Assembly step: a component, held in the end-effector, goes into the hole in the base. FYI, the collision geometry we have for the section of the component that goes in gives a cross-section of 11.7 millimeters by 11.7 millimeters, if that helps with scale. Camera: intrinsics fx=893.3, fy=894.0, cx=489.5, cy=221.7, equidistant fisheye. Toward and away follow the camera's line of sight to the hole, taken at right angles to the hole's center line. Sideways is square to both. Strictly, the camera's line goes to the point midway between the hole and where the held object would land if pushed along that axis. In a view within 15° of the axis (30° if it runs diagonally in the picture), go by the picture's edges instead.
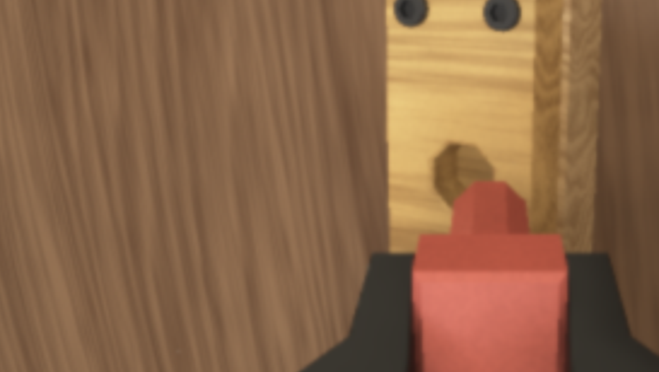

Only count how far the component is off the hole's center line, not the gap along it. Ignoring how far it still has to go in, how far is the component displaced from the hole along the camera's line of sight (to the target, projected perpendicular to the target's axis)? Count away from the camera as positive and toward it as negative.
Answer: -7 mm

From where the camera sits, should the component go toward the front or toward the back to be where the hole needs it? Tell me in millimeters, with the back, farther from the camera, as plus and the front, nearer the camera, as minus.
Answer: +7 mm

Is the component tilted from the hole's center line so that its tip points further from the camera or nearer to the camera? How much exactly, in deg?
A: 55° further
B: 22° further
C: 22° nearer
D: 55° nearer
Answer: B

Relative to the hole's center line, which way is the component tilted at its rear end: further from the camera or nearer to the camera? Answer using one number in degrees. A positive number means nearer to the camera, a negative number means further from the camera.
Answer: 22

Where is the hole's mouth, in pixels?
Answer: (460, 179)

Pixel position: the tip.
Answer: (490, 215)

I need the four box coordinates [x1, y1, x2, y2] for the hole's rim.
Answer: [431, 144, 491, 213]

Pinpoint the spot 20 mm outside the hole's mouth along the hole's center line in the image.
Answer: (399, 207)

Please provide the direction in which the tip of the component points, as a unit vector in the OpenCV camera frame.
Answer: [0.00, -0.35, 0.94]

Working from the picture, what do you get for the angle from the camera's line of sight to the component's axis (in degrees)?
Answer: 20°

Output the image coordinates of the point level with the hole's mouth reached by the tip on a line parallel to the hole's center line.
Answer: (510, 203)
